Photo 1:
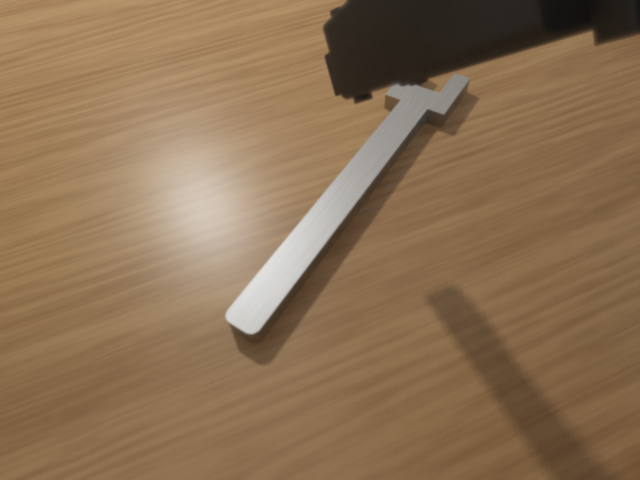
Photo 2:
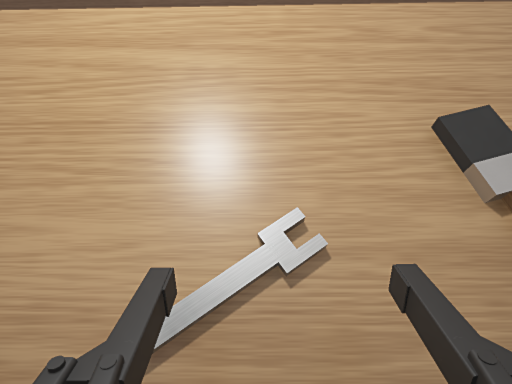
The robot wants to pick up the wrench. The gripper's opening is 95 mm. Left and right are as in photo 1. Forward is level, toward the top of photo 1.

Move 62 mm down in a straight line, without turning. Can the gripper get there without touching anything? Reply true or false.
false
